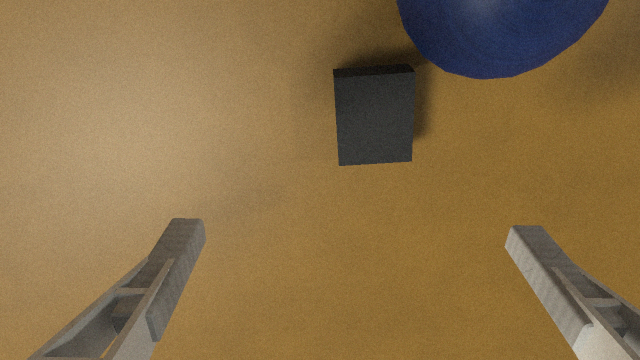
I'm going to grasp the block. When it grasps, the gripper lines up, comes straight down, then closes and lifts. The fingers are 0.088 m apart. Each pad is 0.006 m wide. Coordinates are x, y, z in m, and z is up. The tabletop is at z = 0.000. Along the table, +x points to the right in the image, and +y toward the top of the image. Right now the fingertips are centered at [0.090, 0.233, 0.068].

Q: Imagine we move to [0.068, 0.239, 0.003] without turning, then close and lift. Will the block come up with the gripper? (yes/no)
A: no
